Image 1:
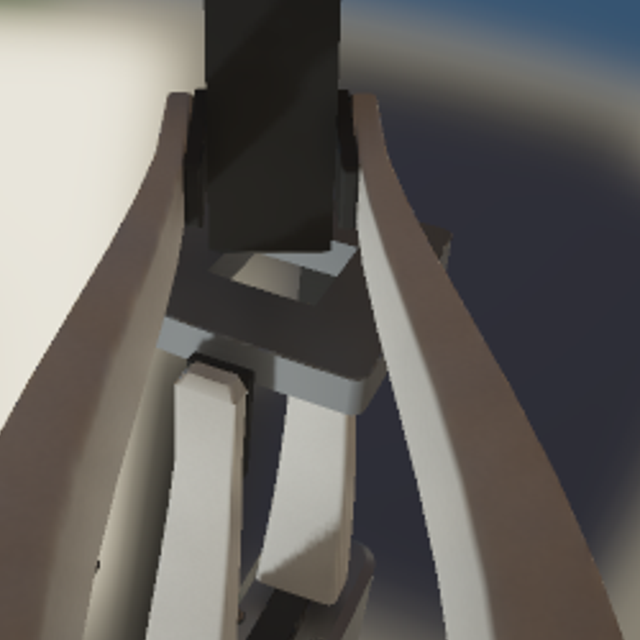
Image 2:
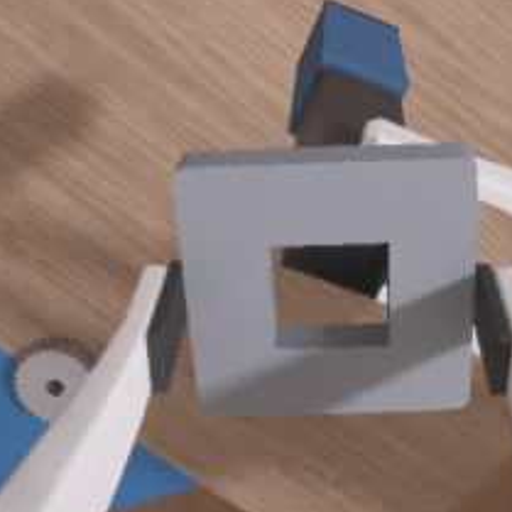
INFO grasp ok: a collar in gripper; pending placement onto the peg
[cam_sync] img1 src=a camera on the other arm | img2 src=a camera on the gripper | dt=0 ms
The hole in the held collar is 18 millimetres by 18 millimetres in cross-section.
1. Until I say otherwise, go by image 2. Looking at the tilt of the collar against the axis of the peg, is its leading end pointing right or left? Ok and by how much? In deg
0.6° left
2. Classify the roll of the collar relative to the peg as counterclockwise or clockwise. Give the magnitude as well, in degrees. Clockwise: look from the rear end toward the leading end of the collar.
25.1° counterclockwise
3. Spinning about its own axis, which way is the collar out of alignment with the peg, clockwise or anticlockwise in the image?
It's out anticlockwise.
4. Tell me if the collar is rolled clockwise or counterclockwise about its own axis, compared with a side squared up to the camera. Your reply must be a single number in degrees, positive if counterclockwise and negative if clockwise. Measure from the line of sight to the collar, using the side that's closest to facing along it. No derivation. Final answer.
2.4
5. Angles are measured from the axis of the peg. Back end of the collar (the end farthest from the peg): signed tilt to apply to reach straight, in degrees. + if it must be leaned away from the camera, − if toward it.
2.7°
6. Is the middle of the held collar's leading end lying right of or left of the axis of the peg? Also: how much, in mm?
3.0 mm left
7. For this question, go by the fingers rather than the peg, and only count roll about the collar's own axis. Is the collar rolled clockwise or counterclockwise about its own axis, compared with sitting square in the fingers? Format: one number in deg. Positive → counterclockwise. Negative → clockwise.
2.4
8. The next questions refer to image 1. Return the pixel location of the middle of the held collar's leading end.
(284,259)
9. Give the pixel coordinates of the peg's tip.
(270,227)
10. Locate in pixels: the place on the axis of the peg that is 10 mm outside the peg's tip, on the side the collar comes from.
(270,281)
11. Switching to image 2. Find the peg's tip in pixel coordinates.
(349,246)
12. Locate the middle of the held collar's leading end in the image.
(330,276)
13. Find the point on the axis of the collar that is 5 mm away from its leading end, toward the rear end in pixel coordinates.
(329,292)
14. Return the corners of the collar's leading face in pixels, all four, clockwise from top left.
(178,151), (471,140), (463,384), (205,391)
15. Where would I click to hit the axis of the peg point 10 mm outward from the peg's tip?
(349,278)
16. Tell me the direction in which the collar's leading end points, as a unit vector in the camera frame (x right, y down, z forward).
[0.03, -0.38, 0.93]
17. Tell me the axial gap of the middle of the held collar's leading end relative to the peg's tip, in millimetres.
7.5
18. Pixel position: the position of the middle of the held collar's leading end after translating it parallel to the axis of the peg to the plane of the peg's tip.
(330,252)
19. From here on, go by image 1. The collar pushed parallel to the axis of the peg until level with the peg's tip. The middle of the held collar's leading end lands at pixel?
(285,220)
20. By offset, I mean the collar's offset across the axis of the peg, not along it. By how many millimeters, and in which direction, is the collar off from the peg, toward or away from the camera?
2.3 mm away from the camera
